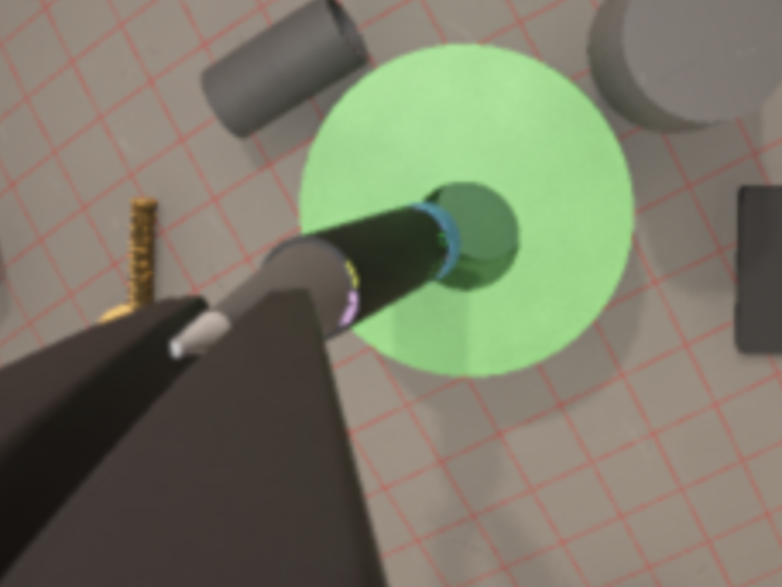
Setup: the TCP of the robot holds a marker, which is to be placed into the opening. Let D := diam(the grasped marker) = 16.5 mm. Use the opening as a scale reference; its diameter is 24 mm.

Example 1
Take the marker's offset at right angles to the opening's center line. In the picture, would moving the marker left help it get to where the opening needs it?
No

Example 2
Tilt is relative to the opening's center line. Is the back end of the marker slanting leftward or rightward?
It slants leftward.

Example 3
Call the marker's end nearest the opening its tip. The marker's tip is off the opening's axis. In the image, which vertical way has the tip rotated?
Down

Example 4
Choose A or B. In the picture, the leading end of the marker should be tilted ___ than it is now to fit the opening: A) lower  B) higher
B

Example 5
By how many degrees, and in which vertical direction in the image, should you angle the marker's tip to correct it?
3° up
